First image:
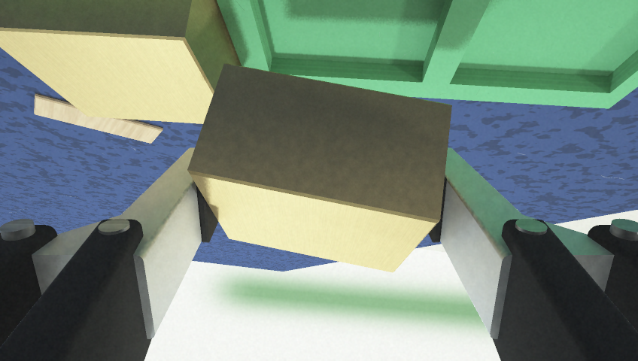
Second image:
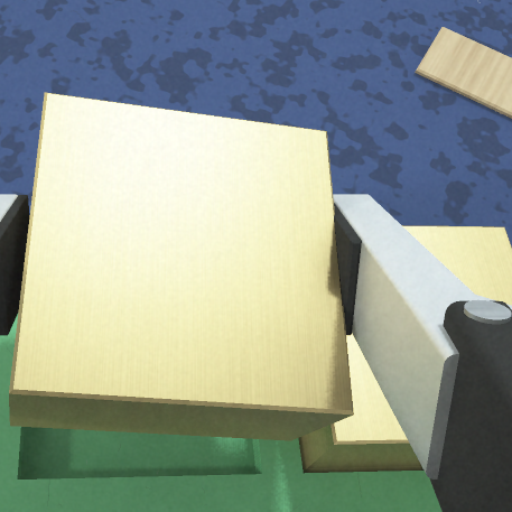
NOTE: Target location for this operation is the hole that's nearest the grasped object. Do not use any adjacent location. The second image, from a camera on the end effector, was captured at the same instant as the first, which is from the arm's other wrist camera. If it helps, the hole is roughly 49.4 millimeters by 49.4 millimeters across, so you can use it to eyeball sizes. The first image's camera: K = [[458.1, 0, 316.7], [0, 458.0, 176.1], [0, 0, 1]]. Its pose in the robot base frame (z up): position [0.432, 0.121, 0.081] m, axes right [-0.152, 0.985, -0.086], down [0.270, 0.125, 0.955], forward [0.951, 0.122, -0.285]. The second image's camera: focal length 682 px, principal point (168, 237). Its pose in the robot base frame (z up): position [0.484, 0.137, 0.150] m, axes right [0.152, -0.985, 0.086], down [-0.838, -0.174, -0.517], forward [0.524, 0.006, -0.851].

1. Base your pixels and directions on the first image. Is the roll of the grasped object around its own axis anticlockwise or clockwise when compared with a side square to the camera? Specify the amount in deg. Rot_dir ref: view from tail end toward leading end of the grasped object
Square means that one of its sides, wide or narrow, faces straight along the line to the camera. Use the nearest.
anticlockwise, 3 degrees
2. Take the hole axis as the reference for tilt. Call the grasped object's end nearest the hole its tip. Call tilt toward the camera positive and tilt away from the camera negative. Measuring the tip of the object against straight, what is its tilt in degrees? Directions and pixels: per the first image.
-6°
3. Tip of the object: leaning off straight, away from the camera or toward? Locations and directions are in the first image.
Away
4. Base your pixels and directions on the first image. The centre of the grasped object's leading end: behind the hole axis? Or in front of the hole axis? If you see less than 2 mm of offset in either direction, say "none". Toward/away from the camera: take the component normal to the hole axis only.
none
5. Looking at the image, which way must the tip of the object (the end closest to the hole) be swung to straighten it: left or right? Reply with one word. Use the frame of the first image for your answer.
left
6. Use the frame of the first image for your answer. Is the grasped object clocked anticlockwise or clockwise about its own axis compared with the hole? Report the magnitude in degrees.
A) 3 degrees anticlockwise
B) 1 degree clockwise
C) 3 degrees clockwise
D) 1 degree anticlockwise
C
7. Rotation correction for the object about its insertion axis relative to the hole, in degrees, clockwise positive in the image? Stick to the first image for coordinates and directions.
-3
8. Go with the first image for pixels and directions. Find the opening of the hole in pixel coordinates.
(346, 33)
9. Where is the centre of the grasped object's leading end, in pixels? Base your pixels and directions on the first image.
(331, 136)
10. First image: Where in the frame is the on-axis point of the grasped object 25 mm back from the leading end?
(310, 229)
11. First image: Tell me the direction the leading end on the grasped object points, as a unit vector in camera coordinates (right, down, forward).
[0.20, -0.90, 0.38]
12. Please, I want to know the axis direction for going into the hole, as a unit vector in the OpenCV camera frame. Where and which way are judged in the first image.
[0.09, -0.95, 0.28]
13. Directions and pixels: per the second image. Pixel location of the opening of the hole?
(139, 360)
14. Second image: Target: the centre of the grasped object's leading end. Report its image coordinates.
(158, 300)
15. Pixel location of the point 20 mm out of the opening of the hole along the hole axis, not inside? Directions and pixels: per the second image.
(144, 323)
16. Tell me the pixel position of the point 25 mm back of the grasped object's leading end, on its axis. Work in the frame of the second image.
(189, 244)
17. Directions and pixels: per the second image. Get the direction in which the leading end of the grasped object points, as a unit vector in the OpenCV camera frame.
[-0.20, 0.41, 0.89]
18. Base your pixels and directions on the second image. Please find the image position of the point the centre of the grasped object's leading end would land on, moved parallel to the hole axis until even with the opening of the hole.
(148, 360)
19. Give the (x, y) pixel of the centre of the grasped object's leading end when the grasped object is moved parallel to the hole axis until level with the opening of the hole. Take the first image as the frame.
(339, 32)
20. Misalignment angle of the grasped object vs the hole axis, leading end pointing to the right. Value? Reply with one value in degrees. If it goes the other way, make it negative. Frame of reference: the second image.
-7
